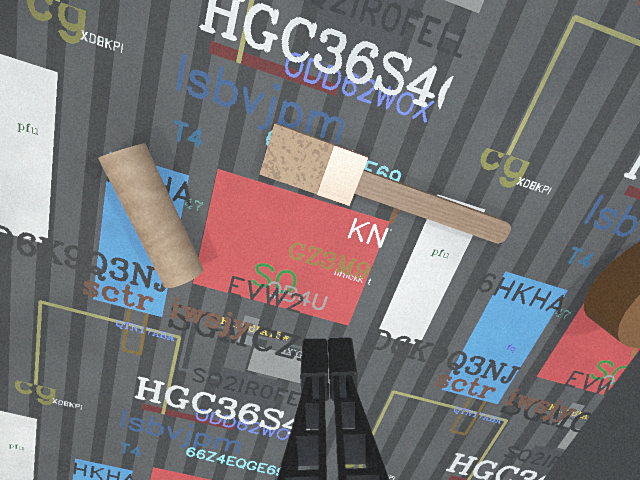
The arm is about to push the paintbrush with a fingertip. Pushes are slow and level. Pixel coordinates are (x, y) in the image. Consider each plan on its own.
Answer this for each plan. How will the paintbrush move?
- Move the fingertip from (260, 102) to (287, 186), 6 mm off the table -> It slides, and turns counterclockwise by about 20° (seen from above).
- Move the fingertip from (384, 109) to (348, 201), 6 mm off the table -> It slides, and turns counterclockwise by about 20° (seen from above).
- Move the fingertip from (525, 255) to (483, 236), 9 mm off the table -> It slides along with almost no turn.
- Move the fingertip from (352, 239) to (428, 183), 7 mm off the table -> It slides, and turns counterclockwise by about 20° (seen from above).
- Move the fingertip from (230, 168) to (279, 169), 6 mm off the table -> It slides along with almost no turn.
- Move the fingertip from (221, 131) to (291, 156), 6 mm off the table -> It slides along with almost no turn.
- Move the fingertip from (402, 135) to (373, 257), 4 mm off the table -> It slides, and turns clockwise by about 40° (seen from above).
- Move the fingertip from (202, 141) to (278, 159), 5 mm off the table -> It slides along with almost no turn.
